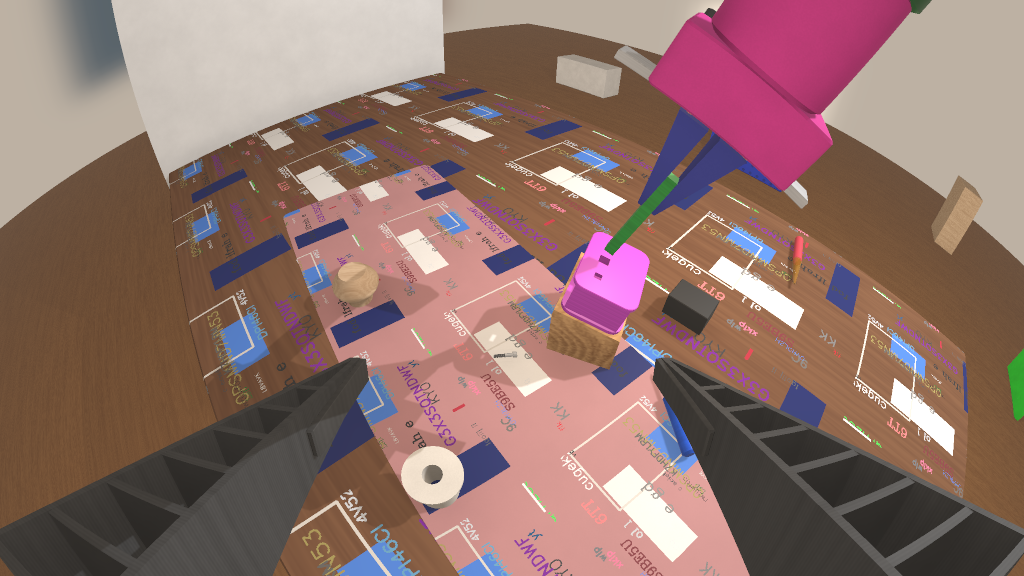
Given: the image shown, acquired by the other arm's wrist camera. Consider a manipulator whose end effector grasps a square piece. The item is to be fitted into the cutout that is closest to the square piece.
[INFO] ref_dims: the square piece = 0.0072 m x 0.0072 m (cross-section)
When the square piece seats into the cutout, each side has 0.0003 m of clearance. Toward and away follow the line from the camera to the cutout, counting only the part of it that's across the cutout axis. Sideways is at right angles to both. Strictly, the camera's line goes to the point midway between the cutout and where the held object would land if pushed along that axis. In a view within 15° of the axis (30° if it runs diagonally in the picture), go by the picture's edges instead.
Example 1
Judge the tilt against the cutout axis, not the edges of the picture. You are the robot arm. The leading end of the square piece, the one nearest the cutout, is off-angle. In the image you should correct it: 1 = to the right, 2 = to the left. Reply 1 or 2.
1

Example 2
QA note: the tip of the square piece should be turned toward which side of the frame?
Right

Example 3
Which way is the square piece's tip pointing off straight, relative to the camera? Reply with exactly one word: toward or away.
away

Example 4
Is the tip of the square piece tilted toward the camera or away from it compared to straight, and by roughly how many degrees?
Away from the camera, 5°

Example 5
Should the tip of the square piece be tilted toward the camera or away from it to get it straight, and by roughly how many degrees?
Toward the camera, 5°
